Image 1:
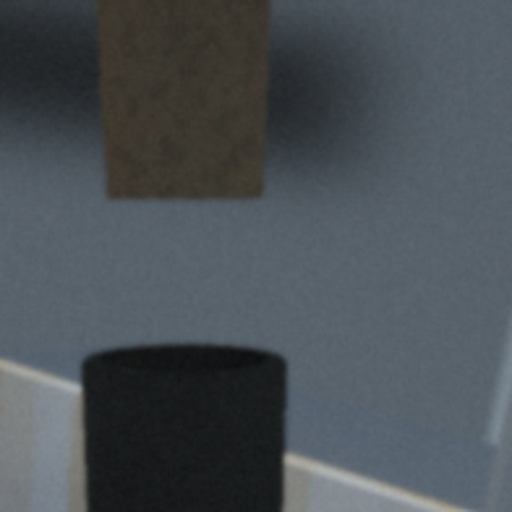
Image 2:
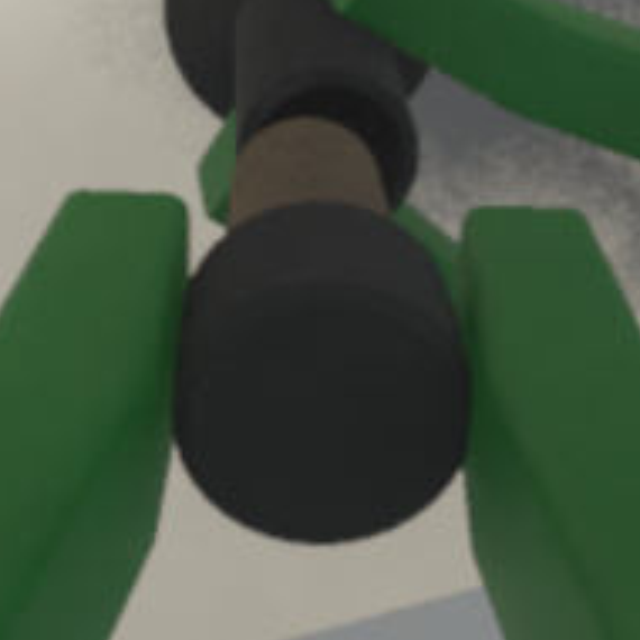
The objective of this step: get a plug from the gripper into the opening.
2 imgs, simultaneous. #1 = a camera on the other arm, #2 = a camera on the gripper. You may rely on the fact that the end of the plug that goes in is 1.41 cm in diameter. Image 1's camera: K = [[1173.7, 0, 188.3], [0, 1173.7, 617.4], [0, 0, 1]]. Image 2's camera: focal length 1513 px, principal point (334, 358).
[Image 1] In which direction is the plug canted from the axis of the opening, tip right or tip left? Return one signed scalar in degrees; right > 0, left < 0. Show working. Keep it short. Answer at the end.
Tip at (184, 198)
10 mm back along its center line: (183, 67)
If it were straight, that would be at (184, 67)
The difference has a component of 0.2 px left
At about 12.32 px/mm, that's 0.2 / 12.32 = 0.0 mm
Its back end leans asin(0.0 / 10) = 0° that way
=> 0
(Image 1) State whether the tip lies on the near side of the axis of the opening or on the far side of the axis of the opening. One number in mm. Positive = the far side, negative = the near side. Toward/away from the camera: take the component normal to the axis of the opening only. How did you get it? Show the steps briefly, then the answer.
Image 1: tip at (184, 198), opening at (184, 358)
Image 2: tip at (305, 189), opening at (328, 158)
Let g be the gap along the axis, d the offset away from image 1's camera, and s the offset to the right in image 1
s ≈ 0.1 mm
In image 1 it looks 13.1 mm out along the axis: 0.99 g + 0.16 d = 13.1
In image 2 it looks -2.5 mm across the axis (right is positive): -0.75 d + 0.66 s = -2.5
Solving: g = 12.7 mm, d = 3.4 mm
=> 3.4
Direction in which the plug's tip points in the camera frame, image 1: [0.01, 0.94, 0.35]
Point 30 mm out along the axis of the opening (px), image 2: (350, 293)
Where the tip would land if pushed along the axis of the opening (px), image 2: (299, 140)
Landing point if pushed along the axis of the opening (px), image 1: (185, 352)
